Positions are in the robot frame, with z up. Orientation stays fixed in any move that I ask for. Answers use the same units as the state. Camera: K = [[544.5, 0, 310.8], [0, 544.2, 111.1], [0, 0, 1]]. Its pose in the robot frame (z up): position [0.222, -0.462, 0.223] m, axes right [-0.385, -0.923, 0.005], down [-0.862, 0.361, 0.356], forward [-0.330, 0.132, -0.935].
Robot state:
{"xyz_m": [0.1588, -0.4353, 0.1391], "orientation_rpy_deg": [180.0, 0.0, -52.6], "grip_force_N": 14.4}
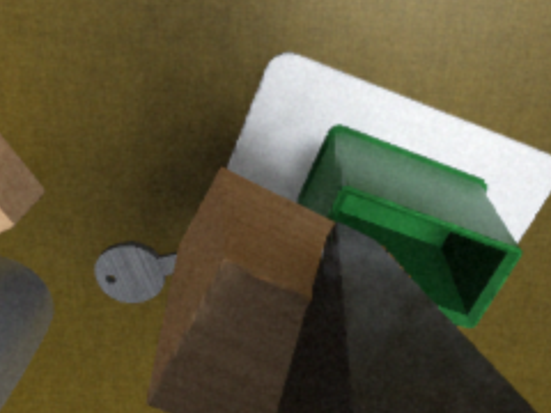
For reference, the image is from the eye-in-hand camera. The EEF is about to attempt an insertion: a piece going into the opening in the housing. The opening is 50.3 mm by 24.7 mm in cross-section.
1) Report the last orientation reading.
[180.0, 0.0, -52.6]
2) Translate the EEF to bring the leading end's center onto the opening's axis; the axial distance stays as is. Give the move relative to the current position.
[-0.0258, -0.0279, 0.0000]
